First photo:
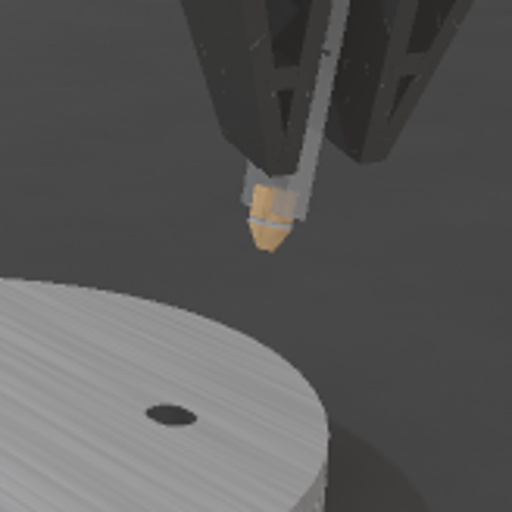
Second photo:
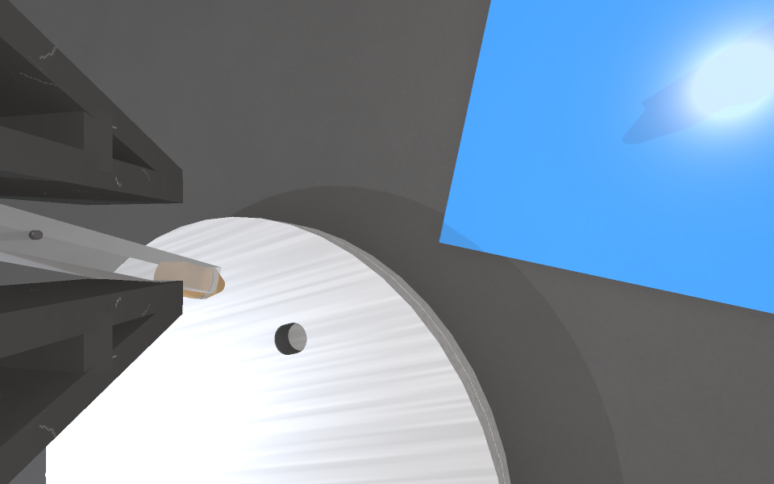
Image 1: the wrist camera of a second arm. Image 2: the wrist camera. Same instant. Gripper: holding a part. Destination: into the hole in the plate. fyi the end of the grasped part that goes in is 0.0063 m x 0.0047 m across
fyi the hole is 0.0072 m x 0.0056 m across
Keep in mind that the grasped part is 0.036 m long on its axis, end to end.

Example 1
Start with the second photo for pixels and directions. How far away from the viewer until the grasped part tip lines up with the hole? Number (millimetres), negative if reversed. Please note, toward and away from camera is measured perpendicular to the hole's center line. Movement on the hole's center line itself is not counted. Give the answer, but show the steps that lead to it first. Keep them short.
The second photo: leading end at (218, 285), hole at (290, 338)
The first photo: leading end at (265, 249), hole at (171, 415)
Let g be the gap along the axis, d the offset away from the second photo's camera, and s the offset downward in the second photo
s ≈ -10.3 mm
In the second photo it looks 8.2 mm out along the axis: 0.59 g + 0.81 d + 0.08 s = 8.2
In the first photo it looks 21.4 mm out along the axis: 0.92 g + 0.32 d - 0.23 s = 21.4
Solving: g = 22.5 mm, d = -5.3 mm
Answer: 5.3
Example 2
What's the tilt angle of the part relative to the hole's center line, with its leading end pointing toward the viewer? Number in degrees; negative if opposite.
3
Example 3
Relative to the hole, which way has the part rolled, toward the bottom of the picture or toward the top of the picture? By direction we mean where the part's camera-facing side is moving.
down
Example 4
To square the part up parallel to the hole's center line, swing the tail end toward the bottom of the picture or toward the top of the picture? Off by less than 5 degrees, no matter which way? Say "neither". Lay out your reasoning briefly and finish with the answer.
Leading end at (218, 285)
20 mm back along its center line: (66, 250)
If it were straight, that would be at (69, 292)
The difference has a component of 43.1 px toward the top of the picture
At about 9.79 px/mm, that's 43.1 / 9.79 = 4.4 mm
Its tail end leans asin(4.4 / 20) = 13° that way, so its leading end points toward the bottom of the picture
Answer: down
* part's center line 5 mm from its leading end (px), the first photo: (272, 210)
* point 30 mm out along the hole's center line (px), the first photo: (177, 192)
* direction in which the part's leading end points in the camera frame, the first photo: [-0.18, 0.98, 0.12]
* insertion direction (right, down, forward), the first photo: [-0.04, 0.95, 0.30]
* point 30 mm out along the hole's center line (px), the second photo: (152, 373)
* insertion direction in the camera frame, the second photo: [0.38, 0.06, 0.92]
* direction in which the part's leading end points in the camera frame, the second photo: [0.45, 0.27, 0.85]
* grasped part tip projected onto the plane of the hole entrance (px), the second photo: (306, 281)
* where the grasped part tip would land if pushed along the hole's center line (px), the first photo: (257, 412)
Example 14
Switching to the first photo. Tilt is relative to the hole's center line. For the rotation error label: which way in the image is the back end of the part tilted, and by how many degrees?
Right, 8°
